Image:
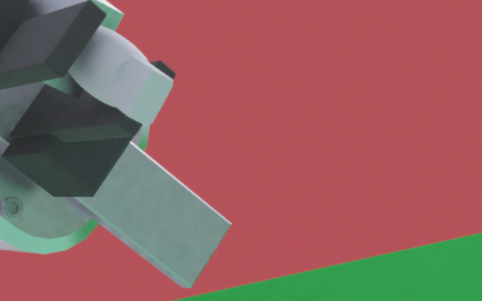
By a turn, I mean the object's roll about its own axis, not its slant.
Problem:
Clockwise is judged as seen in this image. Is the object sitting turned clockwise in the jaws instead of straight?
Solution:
no
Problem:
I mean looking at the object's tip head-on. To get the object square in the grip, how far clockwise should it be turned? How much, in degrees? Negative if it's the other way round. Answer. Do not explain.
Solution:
13
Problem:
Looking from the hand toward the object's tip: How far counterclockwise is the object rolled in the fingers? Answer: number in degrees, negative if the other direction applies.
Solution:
-13
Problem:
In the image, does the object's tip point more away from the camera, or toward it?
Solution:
toward
